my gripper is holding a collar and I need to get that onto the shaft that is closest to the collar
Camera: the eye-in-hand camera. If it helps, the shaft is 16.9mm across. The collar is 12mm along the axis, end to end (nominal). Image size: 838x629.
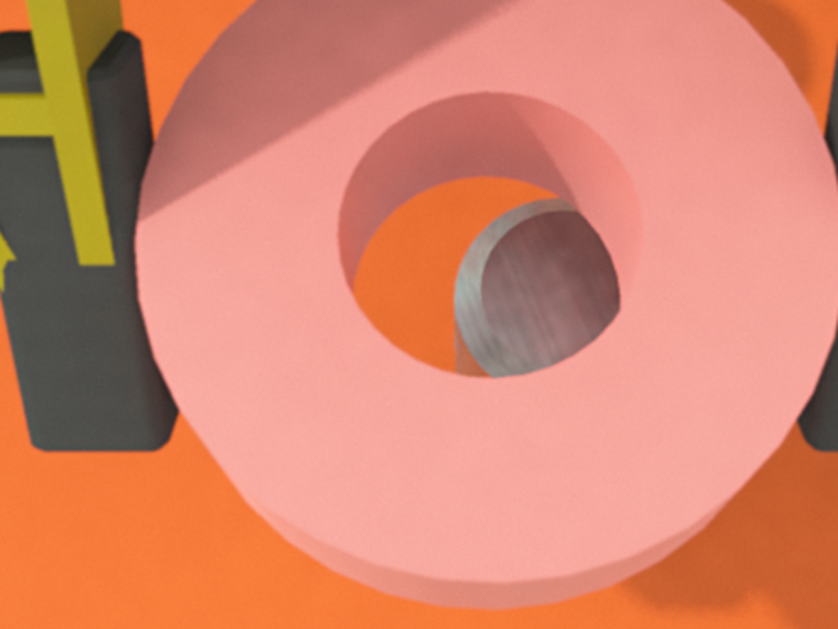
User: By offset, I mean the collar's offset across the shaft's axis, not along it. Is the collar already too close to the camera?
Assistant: Yes

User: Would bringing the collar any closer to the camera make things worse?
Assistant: Yes

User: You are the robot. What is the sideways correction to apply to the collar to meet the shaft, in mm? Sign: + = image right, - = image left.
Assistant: +5.6 mm
